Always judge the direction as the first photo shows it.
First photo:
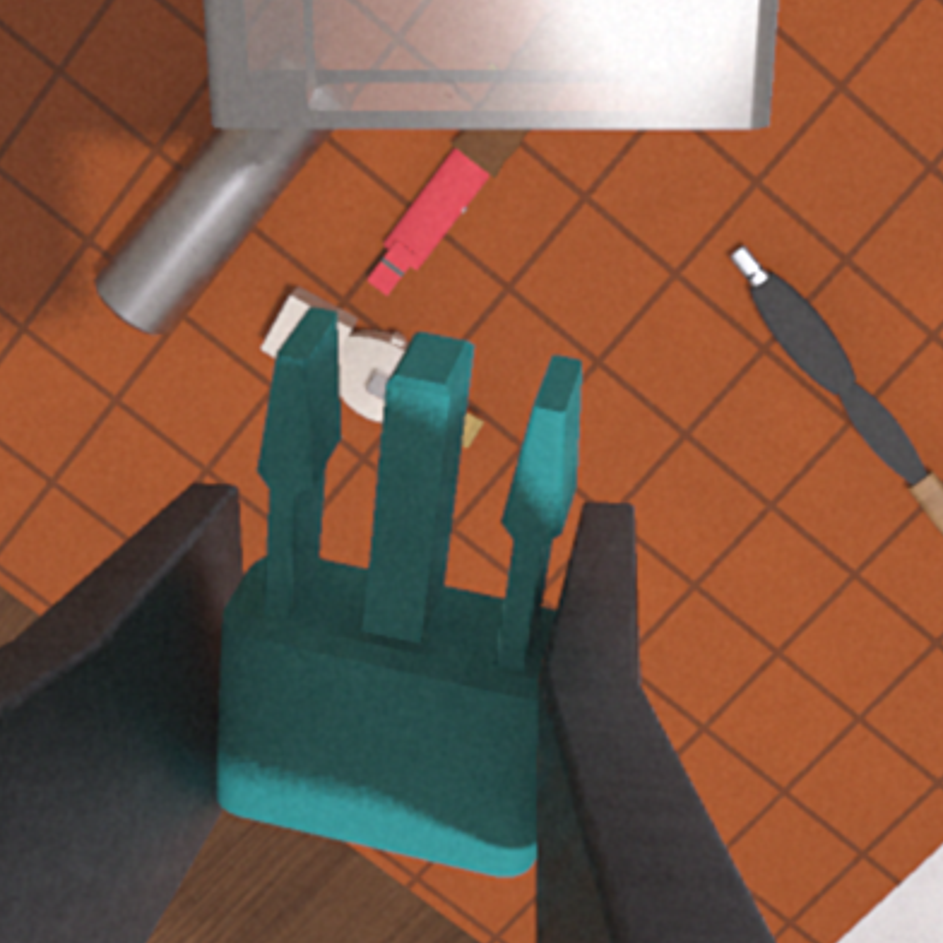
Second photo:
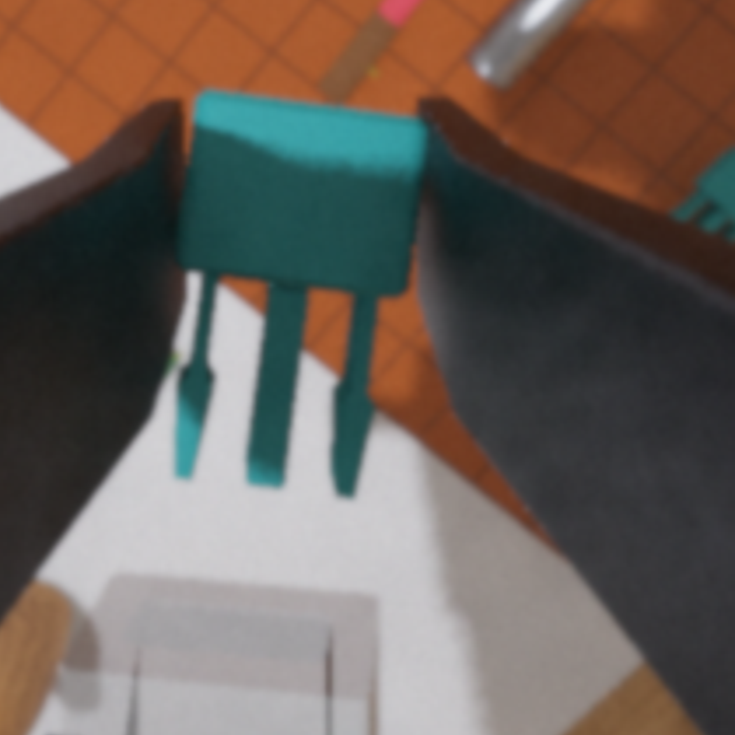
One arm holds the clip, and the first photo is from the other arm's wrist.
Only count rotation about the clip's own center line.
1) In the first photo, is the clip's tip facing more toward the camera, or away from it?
Toward
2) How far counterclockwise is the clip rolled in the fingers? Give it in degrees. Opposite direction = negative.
-4
